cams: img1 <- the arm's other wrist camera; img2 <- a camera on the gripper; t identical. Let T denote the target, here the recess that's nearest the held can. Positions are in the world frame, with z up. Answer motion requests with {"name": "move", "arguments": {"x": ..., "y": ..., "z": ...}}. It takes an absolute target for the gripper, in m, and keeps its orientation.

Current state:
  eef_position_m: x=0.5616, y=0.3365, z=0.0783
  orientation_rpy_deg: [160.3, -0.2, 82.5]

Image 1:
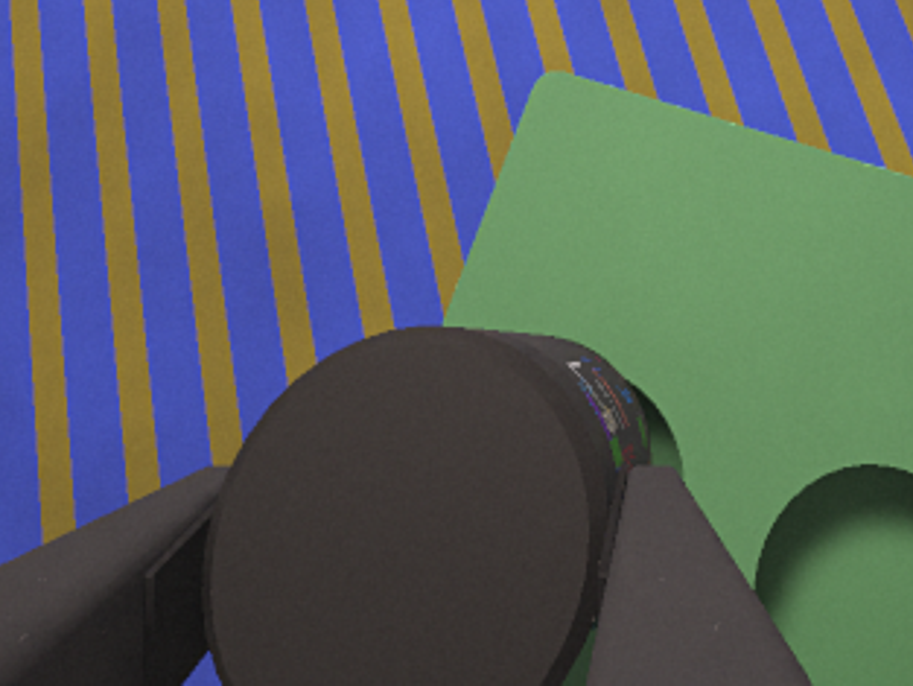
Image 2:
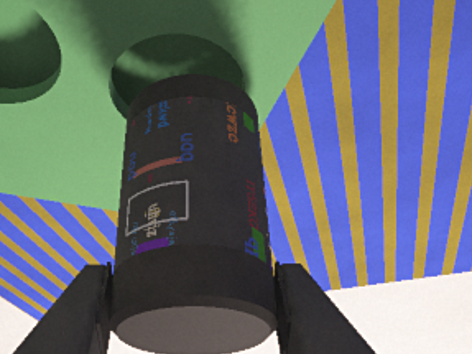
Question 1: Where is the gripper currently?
x=0.5616, y=0.3365, z=0.0783

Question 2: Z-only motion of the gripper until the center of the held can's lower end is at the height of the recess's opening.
{"name": "move", "arguments": {"x": 0.5616, "y": 0.3365, "z": 0.0709}}
